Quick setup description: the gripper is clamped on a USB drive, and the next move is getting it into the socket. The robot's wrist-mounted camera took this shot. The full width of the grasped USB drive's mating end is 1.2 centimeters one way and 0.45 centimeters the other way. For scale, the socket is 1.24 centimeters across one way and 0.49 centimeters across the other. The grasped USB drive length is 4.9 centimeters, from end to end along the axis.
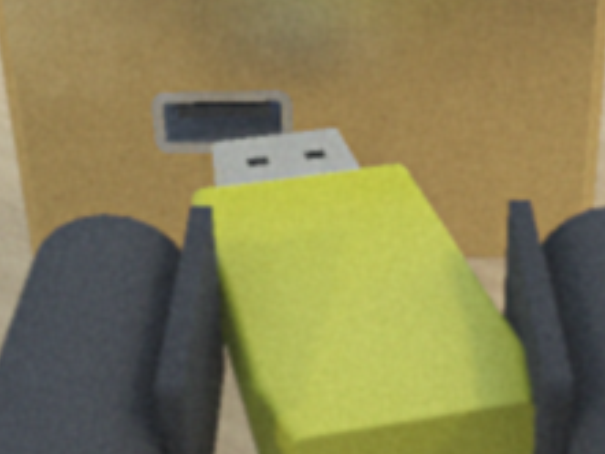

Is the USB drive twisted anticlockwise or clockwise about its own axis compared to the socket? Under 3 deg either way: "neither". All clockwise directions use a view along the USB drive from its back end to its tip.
neither
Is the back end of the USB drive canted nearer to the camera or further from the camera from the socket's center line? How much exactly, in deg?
Nearer, 6 deg
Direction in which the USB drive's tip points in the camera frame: [-0.24, -0.43, 0.87]
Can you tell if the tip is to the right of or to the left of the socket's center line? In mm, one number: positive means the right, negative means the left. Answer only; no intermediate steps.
6
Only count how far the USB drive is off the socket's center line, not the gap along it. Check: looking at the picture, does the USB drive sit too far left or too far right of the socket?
Too far right
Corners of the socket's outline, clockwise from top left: (161, 102), (281, 99), (283, 141), (166, 143)
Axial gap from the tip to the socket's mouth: 13 mm
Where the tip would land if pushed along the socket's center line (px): (281, 95)
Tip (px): (276, 155)
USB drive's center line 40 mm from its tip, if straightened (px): (251, 426)
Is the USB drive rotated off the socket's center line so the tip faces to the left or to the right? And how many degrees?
Left, 12 deg
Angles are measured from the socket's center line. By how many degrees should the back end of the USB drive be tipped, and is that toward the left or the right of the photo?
12°, toward the left.
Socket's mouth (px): (223, 122)
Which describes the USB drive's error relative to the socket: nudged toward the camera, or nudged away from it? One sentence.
It's nudged toward the camera.
